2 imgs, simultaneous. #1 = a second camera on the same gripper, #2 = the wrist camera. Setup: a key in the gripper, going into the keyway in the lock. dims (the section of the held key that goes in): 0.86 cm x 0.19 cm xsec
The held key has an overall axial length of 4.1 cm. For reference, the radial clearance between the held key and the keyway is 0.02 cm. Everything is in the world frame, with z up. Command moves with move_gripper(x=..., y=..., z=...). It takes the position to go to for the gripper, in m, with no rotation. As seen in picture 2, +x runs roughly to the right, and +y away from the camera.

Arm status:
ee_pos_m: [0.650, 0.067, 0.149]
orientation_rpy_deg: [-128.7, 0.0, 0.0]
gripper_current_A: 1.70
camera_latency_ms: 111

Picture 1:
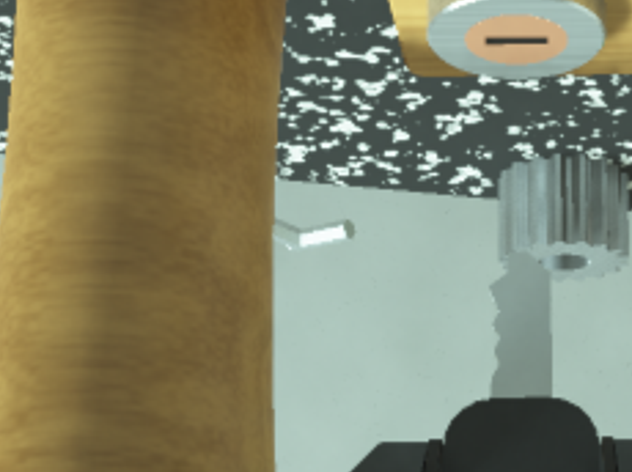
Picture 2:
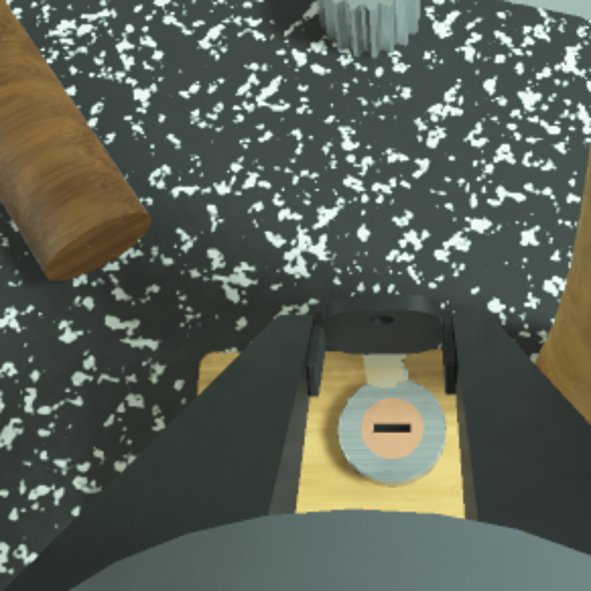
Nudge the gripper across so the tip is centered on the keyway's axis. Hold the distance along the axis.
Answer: move_gripper(x=0.650, y=0.067, z=0.149)
